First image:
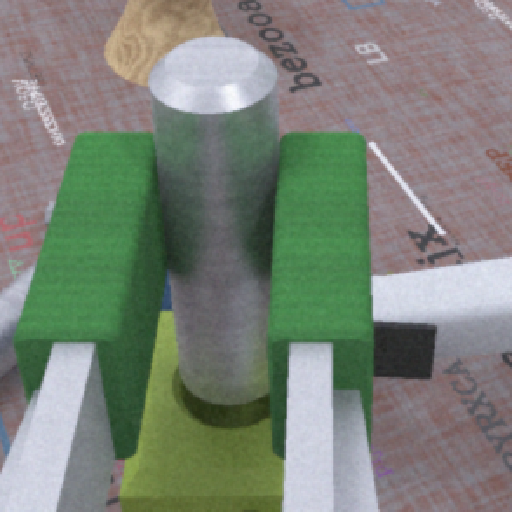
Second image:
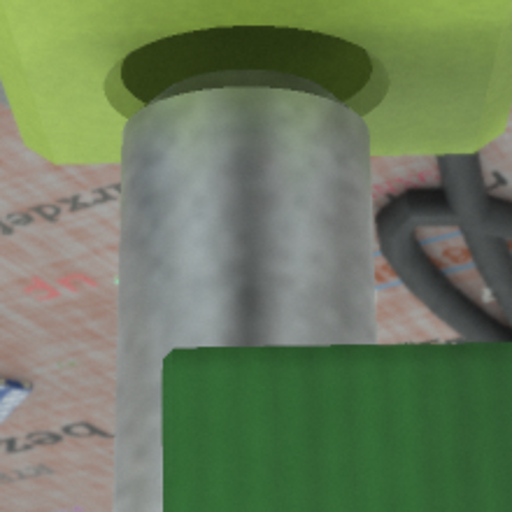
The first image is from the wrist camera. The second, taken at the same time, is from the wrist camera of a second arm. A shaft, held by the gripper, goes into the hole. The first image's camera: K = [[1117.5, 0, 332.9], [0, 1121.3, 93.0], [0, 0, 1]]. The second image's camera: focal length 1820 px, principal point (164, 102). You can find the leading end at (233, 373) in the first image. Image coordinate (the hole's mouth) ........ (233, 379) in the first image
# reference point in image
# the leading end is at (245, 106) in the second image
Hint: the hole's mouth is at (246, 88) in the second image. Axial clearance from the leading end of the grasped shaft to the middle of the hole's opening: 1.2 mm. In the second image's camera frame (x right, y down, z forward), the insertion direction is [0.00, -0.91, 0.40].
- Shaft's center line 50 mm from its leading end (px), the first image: (212, 65)
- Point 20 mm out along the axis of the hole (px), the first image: (225, 273)
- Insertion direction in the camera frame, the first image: [0.00, 0.82, 0.58]
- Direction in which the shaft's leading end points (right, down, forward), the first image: [0.00, 0.83, 0.56]
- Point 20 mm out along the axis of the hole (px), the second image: (253, 421)
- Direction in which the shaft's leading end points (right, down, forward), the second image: [0.01, -0.91, 0.41]
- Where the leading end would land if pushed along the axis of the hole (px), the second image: (244, 88)
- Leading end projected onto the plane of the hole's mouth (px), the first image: (234, 378)
